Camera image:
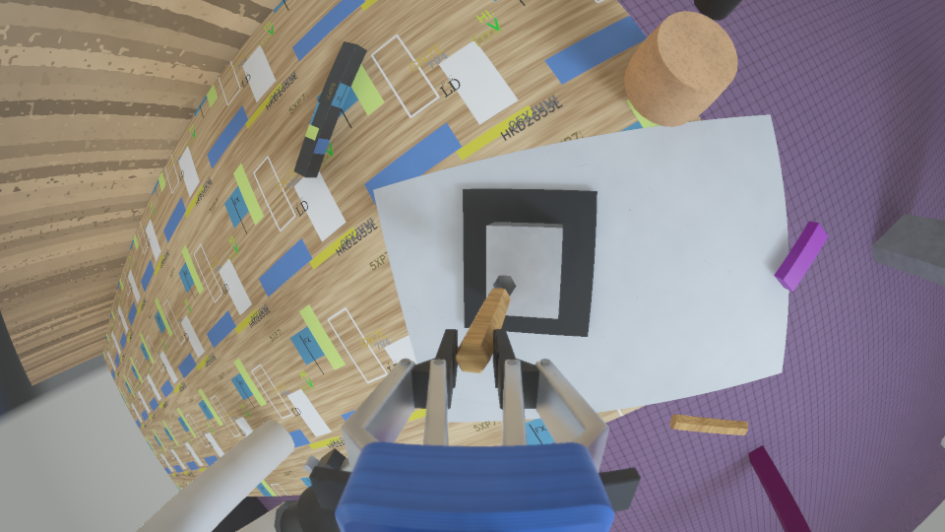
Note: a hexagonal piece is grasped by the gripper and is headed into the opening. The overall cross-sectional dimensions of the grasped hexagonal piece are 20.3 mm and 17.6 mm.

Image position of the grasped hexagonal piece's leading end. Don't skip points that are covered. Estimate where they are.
[498, 298]
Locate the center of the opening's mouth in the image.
[504, 285]
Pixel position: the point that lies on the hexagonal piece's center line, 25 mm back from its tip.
[494, 307]
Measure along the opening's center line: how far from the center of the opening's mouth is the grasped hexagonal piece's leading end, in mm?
Hard to tell from this far: probably 6 to 39 mm. A closer look would settle it.
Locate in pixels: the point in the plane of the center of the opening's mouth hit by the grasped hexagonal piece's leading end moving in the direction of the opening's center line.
[504, 289]
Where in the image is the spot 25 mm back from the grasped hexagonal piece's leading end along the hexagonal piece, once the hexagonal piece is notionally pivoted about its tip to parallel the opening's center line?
[492, 307]
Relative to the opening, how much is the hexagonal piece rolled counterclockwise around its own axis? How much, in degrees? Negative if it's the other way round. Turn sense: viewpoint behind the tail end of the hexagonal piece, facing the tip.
0
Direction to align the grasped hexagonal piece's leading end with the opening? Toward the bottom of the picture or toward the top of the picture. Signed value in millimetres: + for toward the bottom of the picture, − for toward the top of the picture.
-3.4
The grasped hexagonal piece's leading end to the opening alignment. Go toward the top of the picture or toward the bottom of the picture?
Up
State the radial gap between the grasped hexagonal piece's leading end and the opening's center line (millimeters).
3.4 mm
